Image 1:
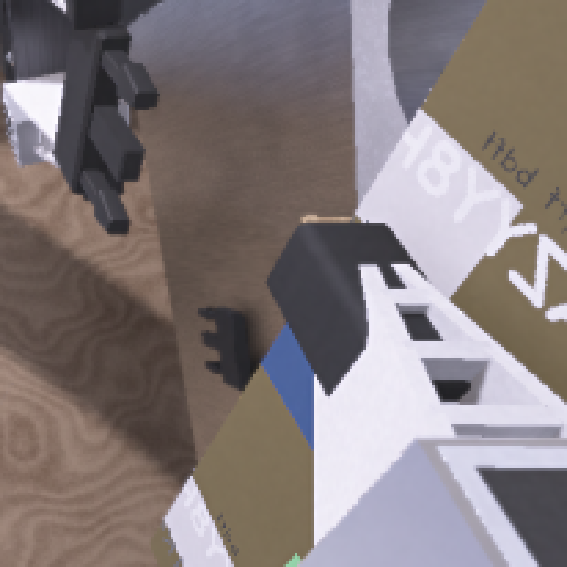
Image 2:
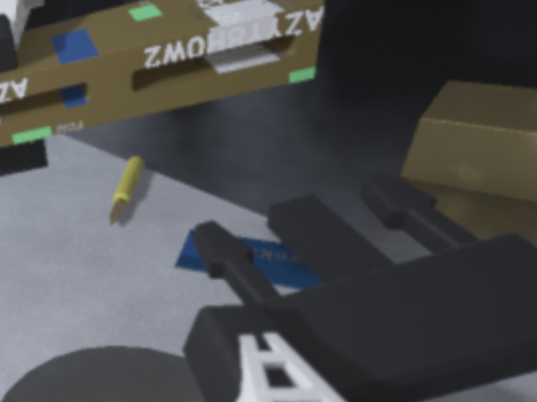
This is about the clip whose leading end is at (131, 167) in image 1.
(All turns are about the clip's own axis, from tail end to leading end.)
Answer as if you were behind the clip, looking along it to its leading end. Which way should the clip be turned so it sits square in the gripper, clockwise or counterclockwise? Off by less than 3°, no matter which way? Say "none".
Clockwise
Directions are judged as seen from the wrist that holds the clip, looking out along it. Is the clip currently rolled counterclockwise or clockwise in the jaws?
Counterclockwise
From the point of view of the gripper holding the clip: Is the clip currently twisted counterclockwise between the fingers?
Yes
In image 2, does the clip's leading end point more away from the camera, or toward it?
Away
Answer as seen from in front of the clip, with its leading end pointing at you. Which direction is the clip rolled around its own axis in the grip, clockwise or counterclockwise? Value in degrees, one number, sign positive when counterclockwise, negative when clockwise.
-13
